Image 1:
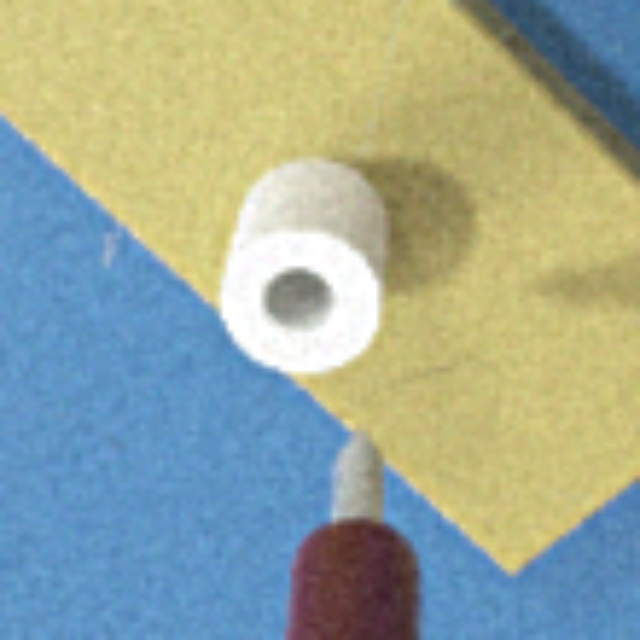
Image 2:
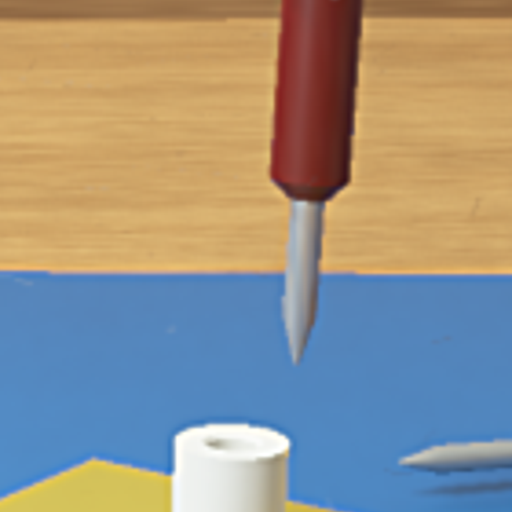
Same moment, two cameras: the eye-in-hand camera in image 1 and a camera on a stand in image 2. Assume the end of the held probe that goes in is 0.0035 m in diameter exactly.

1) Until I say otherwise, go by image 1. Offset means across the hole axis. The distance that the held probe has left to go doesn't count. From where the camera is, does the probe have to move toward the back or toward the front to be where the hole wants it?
front
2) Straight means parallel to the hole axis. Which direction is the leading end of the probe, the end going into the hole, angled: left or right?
left
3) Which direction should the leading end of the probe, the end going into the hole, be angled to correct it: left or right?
right
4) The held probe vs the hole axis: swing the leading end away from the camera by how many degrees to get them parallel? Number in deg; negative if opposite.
-3
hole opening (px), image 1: (300, 302)
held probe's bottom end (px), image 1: (361, 430)
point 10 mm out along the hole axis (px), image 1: (288, 367)
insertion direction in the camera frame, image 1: [0.11, -0.45, 0.89]
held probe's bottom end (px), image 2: (296, 364)
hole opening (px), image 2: (232, 442)
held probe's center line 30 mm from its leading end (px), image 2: (316, 78)
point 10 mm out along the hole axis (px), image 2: (235, 351)
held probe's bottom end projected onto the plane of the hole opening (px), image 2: (292, 454)
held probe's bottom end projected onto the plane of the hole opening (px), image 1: (369, 365)
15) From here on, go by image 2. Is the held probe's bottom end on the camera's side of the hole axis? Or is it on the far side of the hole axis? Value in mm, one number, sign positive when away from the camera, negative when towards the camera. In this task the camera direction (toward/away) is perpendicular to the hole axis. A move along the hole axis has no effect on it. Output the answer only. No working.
-3.7
